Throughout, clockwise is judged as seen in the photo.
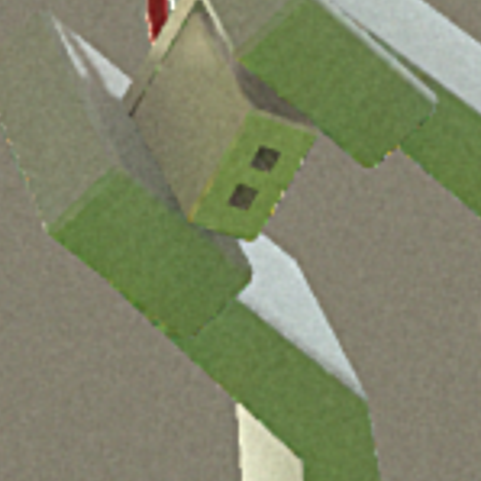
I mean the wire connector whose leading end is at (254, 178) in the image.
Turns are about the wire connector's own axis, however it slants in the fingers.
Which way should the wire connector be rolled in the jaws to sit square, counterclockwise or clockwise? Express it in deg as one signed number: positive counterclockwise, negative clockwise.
-18
